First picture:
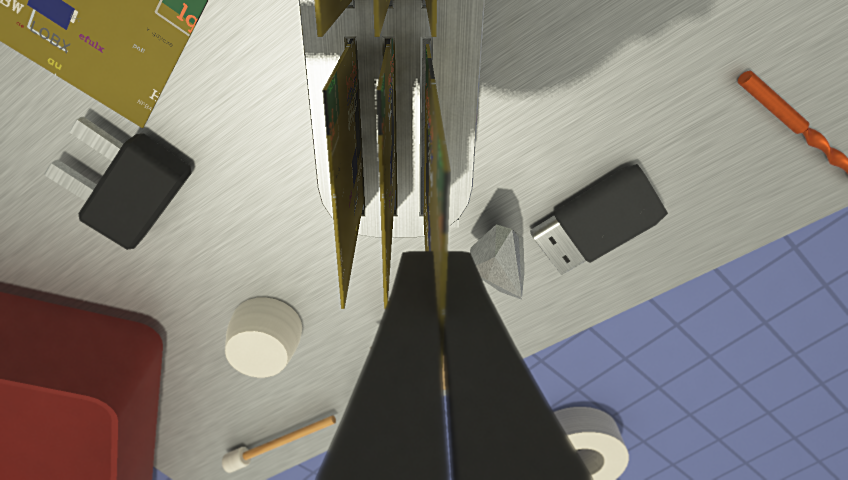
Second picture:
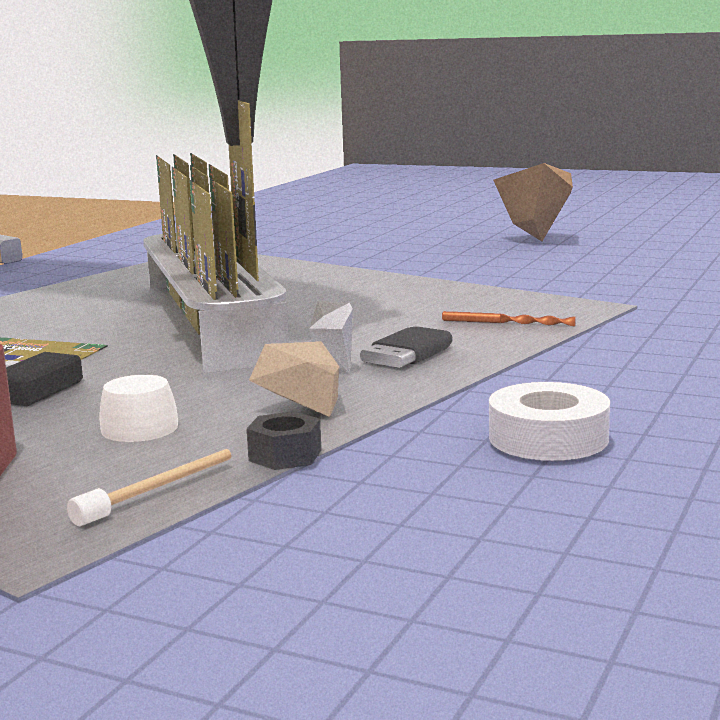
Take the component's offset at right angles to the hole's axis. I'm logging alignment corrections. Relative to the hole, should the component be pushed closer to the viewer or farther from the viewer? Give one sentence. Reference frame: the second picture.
It should be pushed closer to the viewer.

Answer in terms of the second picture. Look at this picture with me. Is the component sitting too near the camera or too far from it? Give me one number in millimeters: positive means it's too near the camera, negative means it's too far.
-0.6 mm
